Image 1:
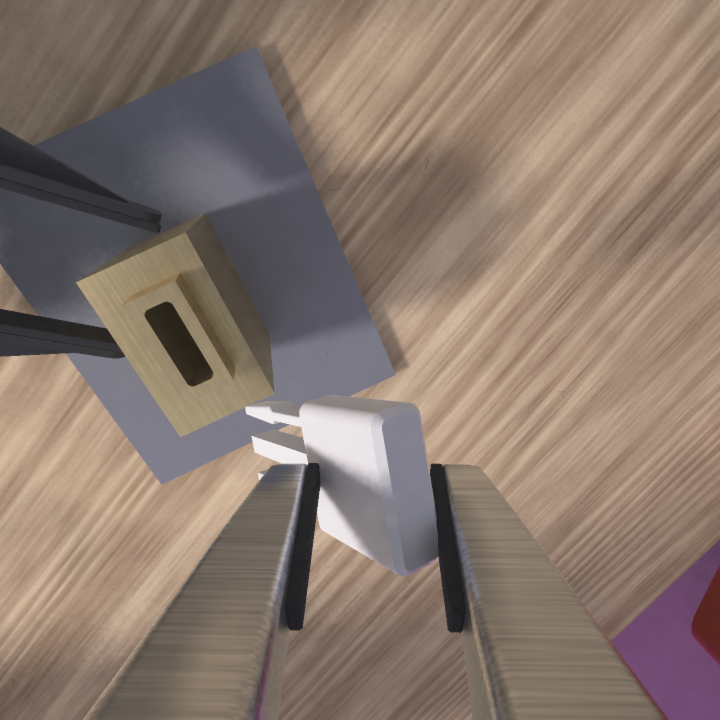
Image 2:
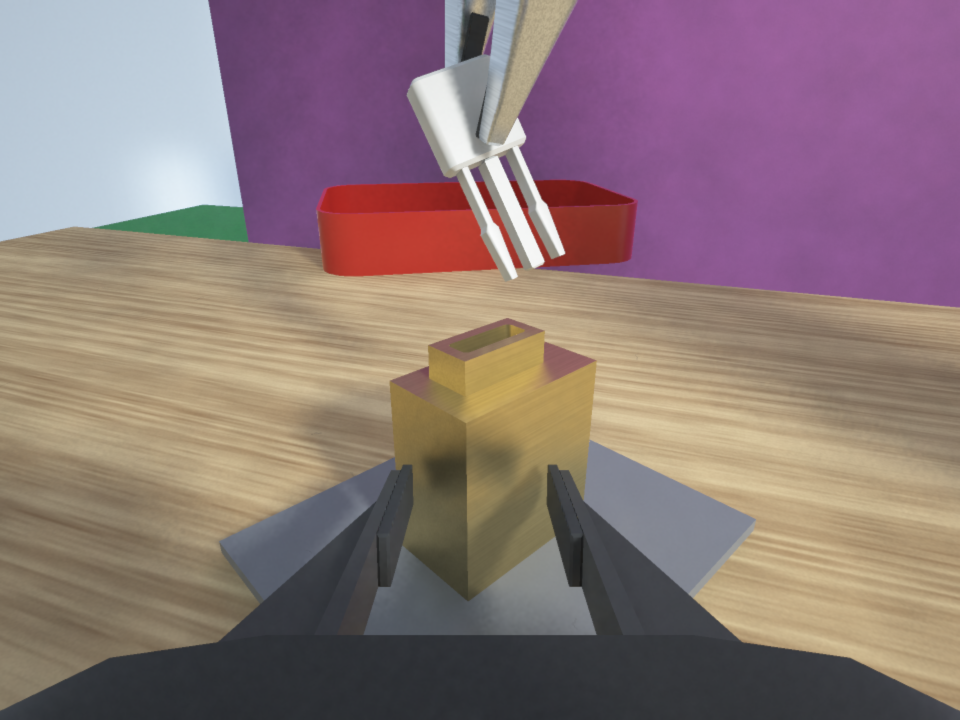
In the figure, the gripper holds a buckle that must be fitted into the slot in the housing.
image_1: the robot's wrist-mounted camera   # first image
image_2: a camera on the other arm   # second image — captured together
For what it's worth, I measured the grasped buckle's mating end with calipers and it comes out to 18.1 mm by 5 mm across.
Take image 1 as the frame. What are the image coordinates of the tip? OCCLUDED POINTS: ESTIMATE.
(263, 440)
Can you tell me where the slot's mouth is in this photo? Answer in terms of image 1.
(180, 345)
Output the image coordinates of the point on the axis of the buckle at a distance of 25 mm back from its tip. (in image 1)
(317, 458)
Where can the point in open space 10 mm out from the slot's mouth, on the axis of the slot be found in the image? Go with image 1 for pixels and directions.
(173, 362)
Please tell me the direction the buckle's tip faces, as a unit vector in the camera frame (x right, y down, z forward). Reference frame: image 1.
[-0.54, 0.01, 0.84]
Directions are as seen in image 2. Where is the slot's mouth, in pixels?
(488, 337)
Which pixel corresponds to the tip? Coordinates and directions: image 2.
(535, 267)
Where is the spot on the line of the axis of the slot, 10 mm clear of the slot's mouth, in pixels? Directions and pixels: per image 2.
(488, 295)
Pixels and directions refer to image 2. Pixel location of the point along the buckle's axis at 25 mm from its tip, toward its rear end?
(493, 174)
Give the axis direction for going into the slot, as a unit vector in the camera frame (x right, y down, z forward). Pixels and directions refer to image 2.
[0.00, 0.91, 0.41]
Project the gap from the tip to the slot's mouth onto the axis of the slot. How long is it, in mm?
10.3 mm
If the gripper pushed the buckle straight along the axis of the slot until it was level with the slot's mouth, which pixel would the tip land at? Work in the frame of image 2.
(533, 306)
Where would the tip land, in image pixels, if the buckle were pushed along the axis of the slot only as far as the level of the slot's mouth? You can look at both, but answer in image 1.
(262, 418)
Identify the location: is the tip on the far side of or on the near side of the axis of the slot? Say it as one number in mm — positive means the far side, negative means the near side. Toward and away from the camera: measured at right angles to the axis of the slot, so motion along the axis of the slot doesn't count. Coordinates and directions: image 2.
22.5
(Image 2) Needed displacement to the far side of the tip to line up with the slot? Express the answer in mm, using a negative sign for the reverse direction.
-22.5
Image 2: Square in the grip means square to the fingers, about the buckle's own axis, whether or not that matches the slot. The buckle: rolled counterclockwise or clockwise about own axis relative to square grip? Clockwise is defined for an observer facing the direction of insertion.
Counterclockwise
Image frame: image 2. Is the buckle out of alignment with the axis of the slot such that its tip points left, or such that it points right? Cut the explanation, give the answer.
Right
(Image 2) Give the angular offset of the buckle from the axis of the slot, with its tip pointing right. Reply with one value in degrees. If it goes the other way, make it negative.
26
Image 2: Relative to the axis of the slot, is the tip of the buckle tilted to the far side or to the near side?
Near side
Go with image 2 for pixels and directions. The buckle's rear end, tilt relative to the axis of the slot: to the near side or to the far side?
Far side
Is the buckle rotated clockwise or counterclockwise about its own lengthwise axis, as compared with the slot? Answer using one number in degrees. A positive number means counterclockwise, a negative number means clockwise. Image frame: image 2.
-20
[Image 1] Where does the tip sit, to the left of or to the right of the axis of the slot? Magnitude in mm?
19.9 mm right
